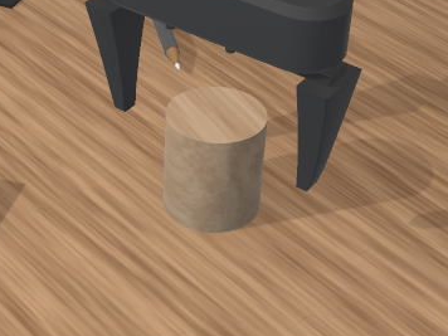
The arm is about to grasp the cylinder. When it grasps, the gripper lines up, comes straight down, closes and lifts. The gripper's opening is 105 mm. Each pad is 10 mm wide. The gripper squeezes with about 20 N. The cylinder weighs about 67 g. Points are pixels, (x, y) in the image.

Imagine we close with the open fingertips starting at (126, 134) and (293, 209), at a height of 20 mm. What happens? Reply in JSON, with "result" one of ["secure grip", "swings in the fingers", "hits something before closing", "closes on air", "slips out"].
{"result": "secure grip"}
